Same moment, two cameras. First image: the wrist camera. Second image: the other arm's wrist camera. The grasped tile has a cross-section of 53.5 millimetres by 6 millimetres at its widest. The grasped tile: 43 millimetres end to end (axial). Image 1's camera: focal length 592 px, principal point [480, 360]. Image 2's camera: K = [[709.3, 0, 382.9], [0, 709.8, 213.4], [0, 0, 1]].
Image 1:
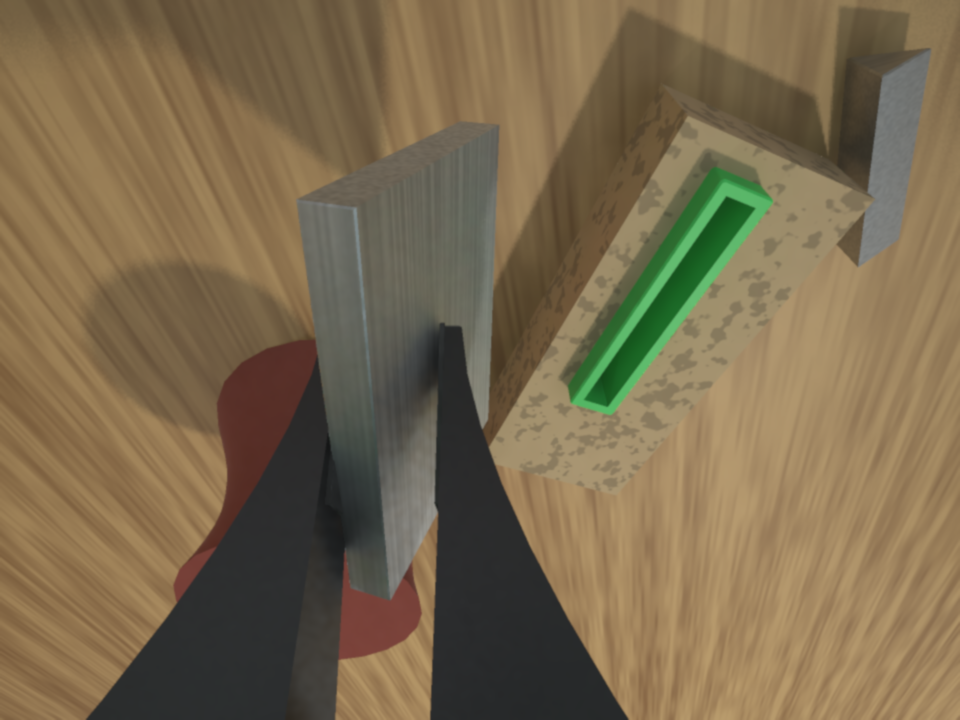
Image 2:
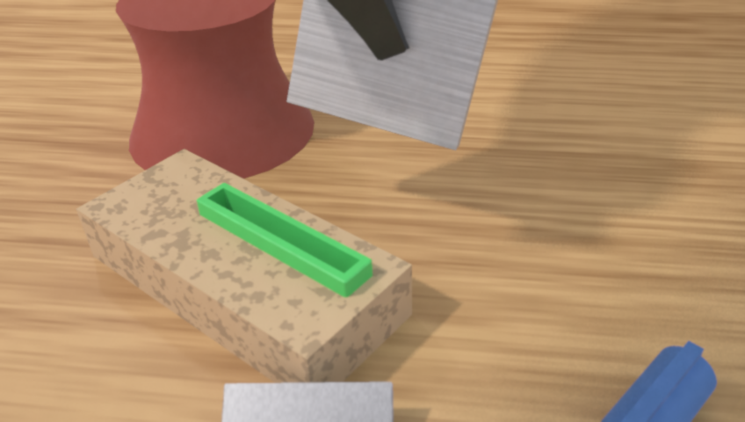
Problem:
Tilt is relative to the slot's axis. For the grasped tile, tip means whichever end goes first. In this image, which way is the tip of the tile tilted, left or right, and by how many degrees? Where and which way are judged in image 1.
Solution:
Right, 15 degrees

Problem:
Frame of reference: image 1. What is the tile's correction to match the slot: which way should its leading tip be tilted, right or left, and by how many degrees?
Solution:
Left, 15 degrees

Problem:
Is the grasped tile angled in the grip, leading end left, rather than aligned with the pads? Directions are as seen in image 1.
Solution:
No

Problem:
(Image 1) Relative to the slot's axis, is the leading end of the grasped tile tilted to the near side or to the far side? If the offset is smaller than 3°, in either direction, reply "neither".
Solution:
Far side

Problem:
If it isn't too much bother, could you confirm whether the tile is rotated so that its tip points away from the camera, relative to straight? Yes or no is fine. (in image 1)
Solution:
Yes

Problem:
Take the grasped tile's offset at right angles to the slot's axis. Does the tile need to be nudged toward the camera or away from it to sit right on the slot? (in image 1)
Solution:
Away from it

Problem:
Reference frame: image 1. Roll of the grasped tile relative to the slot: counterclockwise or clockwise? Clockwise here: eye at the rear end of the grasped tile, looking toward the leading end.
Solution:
Counterclockwise

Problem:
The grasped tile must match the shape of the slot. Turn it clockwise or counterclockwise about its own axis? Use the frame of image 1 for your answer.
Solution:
Clockwise

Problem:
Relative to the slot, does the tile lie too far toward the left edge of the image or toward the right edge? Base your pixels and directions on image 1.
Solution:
It lies too far toward the left edge.

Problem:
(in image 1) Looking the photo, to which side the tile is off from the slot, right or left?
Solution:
Left
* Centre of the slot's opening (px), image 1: [658, 316]
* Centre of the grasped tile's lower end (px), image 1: [476, 289]
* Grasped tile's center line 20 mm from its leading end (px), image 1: [431, 344]
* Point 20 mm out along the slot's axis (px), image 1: [684, 381]
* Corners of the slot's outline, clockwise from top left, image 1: [726, 195], [756, 208], [607, 407], [583, 400]
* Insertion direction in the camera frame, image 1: [0.00, -0.64, 0.77]
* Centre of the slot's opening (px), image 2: [279, 227]
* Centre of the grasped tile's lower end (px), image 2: [372, 124]
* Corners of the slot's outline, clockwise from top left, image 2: [206, 198], [223, 187], [360, 260], [344, 273]
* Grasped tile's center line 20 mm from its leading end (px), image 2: [386, 58]
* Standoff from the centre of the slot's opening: 14.0 mm
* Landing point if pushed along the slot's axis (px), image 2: [373, 162]
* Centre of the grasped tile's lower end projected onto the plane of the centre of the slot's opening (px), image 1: [476, 248]
